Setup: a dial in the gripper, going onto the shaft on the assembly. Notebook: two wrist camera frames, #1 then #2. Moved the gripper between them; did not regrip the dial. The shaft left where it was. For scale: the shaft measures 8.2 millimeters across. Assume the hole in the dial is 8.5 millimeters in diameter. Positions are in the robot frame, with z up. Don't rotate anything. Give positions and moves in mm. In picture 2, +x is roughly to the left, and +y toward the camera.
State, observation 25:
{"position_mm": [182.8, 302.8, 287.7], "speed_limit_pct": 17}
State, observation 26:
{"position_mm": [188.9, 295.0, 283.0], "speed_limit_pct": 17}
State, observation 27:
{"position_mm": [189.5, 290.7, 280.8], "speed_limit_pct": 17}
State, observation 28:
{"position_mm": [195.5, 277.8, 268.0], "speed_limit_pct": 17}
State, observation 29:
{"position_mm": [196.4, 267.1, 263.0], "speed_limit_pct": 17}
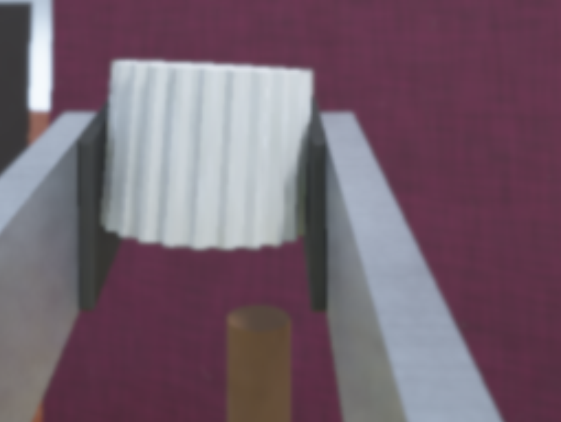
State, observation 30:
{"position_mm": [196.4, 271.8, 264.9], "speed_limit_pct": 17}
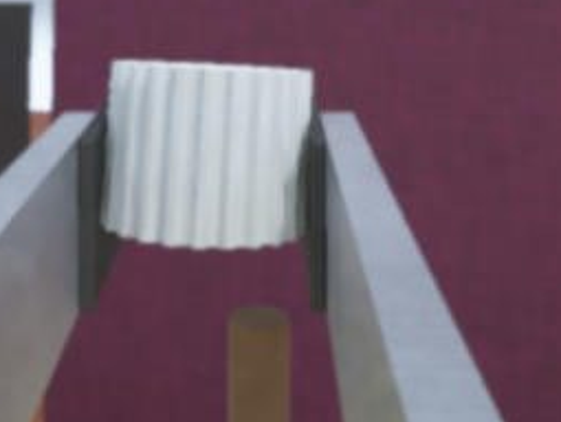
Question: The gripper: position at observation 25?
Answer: [182.8, 302.8, 287.7]

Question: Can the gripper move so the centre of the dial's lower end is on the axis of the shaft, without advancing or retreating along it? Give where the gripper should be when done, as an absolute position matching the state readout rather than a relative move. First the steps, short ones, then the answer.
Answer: Now at [196.4, 271.8, 264.9]
Move by [-7.7, 1.4, 0.0]
x: 196.4 - 7.7 = 188.7
y: 271.8 + 1.4 = 273.2
z: 264.9 + 0.0 = 264.9
Final answer: [188.7, 273.2, 264.9]

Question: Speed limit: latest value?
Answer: 17%

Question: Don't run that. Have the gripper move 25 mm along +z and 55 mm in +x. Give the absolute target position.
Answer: [251.4, 271.8, 289.9]
